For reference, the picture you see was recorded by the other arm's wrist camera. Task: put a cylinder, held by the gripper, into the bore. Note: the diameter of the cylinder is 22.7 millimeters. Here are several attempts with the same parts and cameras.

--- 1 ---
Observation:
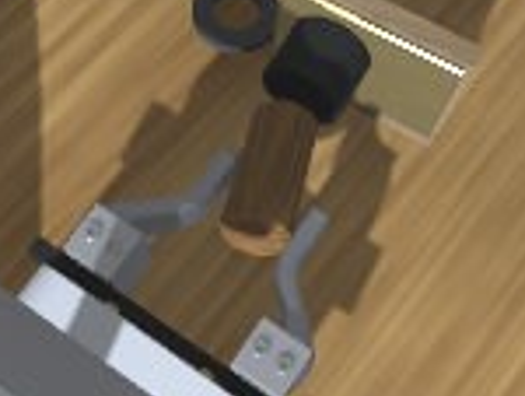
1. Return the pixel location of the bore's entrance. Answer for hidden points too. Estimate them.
(300, 96)
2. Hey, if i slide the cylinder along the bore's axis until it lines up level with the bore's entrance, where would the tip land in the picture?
(300, 96)
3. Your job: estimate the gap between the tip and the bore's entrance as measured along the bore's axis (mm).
10 mm

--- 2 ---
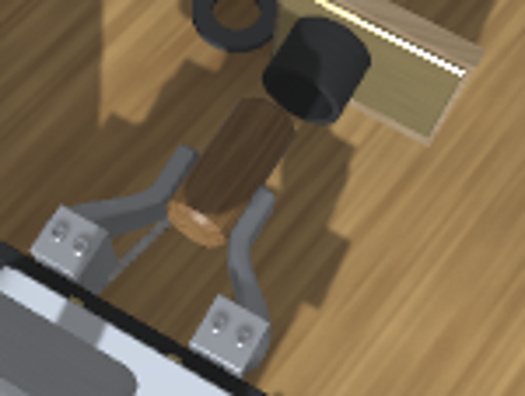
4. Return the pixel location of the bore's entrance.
(300, 96)
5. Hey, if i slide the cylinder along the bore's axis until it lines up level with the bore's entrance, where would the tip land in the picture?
(284, 91)
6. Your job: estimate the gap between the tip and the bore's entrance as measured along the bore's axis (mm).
11 mm
